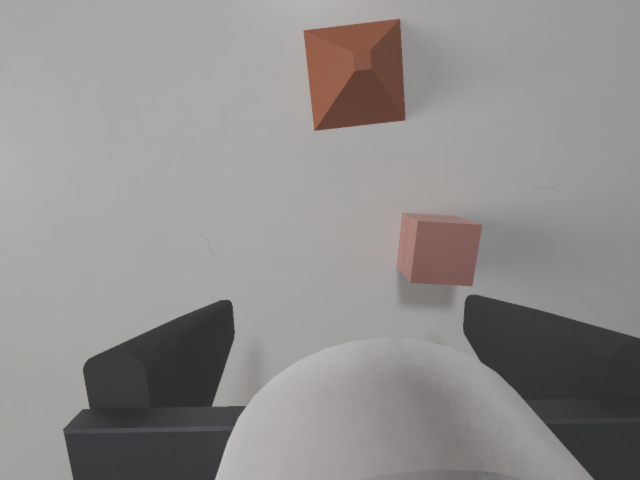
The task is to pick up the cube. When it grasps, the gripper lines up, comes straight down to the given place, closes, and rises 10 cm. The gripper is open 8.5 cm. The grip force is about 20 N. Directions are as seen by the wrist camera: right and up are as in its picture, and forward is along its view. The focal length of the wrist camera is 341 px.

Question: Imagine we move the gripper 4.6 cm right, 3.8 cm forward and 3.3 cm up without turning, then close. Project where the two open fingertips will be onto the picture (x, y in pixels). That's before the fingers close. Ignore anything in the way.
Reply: [349, 232] and [526, 229]

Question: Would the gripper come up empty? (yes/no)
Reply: no
